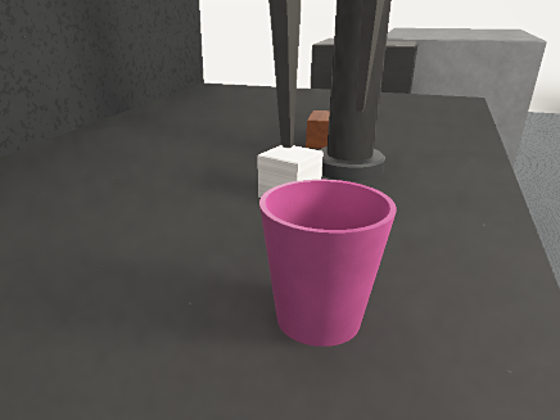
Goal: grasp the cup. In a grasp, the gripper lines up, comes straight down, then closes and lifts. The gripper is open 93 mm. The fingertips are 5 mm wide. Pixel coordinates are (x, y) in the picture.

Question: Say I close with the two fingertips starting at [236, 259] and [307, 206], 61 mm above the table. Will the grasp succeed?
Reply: No.
